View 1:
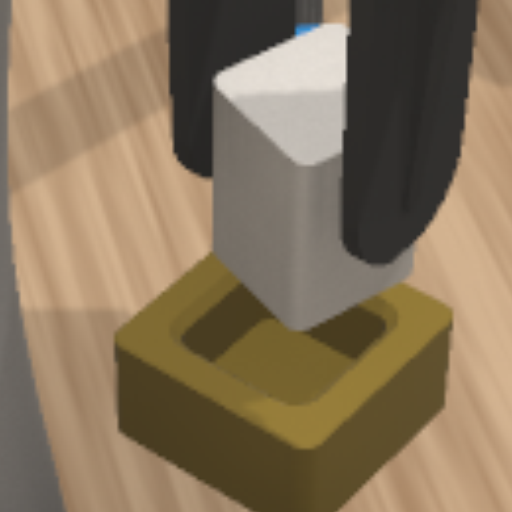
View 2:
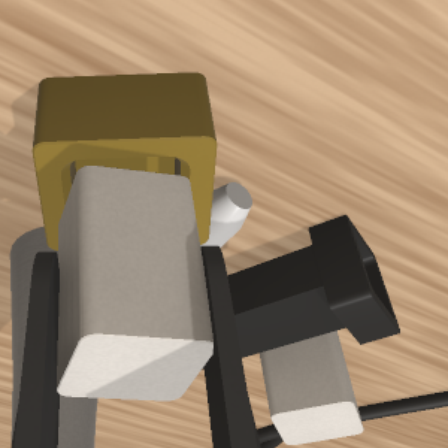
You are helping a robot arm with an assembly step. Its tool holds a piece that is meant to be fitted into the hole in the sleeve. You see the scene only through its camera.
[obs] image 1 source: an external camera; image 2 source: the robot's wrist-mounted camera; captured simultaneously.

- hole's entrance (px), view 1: (284, 323)
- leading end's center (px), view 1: (311, 258)
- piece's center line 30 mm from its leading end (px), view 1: (320, 101)
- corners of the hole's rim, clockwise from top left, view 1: (172, 332), (270, 249), (394, 315), (298, 403)
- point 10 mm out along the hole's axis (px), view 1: (285, 272)
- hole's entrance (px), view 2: (126, 199)
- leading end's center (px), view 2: (122, 204)
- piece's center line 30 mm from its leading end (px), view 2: (133, 359)
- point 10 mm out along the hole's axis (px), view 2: (128, 240)
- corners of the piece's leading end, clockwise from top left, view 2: (79, 163), (193, 176), (160, 241), (55, 231)
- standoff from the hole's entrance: 6.9 mm
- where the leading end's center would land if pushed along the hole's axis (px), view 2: (121, 176)
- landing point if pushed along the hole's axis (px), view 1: (310, 293)

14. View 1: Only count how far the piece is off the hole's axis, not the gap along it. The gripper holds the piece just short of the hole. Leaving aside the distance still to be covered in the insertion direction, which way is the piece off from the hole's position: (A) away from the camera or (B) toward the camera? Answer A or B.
A

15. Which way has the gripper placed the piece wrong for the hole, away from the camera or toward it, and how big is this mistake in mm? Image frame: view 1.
Away from the camera, 6.4 mm.

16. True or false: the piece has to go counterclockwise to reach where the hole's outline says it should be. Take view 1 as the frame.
True.

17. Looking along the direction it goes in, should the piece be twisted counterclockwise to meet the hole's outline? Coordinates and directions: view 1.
Yes.

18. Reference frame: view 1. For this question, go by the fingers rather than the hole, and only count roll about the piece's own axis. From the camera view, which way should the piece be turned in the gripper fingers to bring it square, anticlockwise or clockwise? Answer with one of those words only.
anticlockwise

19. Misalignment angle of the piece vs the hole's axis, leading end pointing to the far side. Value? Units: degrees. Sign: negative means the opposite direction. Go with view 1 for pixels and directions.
3

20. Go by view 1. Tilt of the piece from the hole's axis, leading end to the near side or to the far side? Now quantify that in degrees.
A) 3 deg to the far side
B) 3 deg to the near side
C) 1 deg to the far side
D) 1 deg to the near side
A

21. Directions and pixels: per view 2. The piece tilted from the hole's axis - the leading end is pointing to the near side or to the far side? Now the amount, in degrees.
near side, 2 deg

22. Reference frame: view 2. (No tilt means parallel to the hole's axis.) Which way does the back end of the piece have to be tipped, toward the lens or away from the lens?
Toward the lens
